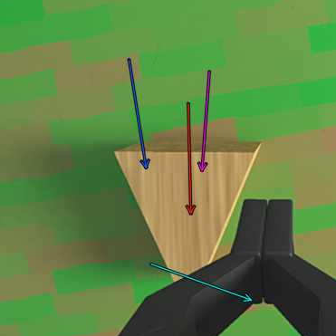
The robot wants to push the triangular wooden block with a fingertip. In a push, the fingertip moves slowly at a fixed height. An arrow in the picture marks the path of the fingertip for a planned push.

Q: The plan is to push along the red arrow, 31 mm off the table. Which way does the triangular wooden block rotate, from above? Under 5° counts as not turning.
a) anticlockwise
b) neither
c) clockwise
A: b
